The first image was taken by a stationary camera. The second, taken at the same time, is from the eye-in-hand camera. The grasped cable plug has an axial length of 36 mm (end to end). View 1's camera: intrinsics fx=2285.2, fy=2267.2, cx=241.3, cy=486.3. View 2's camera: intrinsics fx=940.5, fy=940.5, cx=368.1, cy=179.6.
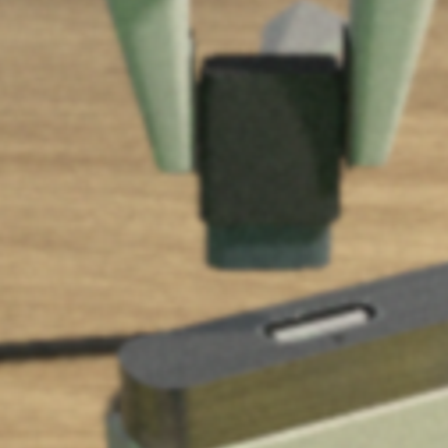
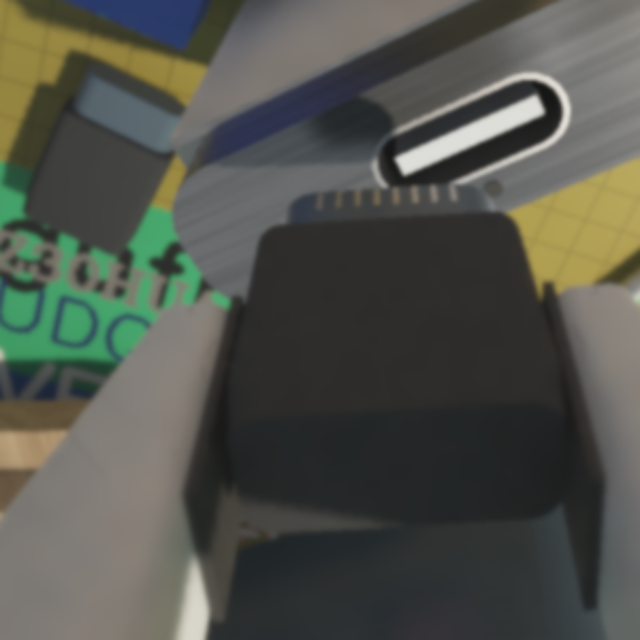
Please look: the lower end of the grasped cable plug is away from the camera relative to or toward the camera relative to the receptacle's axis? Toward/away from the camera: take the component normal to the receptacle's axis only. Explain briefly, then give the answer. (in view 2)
View 2: tip at (388, 221), receptacle at (469, 138)
View 1: tip at (267, 262), receptacle at (320, 321)
Let g be the gap along the axis, d the offset away from view 2's camera, and s the offset to the right in view 2
s ≈ -9.1 mm
In view 2 it looks 7.1 mm out along the axis: 0.42 g + 0.9 d + 0.09 s = 7.1
In view 1 it looks 10.3 mm out along the axis: 0.89 g - 0.45 d + 0.04 s = 10.3
Solving: g = 13.3 mm, d = 2.6 mm
=> Away
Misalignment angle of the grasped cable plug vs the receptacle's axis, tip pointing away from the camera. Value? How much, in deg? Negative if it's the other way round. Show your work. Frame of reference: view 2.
Tip at (388, 221)
30 mm back along its center line: (396, 414)
If it were straight, that would be at (381, 420)
The difference has a component of 5.2 px toward the camera
At about 10.64 px/mm, that's 5.2 / 10.64 = 0.5 mm
Its back end leans asin(0.5 / 30) = 1° that way, so its tip points away from the camera
=> 1
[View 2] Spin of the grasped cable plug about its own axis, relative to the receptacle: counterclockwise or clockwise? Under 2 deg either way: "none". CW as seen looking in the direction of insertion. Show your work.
Across its tip, its midline runs from (283, 227) to (494, 214)
Matched to the receptacle, that would run from (296, 262) to (484, 177)
So it's rolled about 23° clockwise
=> Clockwise
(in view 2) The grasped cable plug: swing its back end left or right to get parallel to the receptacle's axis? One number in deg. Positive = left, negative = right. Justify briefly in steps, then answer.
Tip at (388, 221)
30 mm back along its center line: (396, 414)
If it were straight, that would be at (381, 420)
The difference has a component of 15.4 px right
At about 13.6 px/mm, that's 15.4 / 13.6 = 1.1 mm
Its back end leans asin(1.1 / 30) = 2° that way, so its tip points left
=> 2
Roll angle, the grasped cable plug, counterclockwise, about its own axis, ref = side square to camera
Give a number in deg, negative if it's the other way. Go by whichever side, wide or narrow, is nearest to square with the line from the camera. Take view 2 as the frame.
1
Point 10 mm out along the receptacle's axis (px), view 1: (319, 270)
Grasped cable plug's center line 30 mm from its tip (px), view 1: (270, 96)
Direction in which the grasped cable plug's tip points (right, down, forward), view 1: [-0.01, 0.86, 0.50]
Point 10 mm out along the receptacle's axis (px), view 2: (474, 178)
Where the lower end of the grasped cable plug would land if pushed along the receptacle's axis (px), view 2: (390, 164)
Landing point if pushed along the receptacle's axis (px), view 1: (269, 331)
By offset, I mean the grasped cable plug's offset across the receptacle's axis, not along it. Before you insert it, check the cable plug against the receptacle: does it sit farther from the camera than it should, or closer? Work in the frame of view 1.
Closer
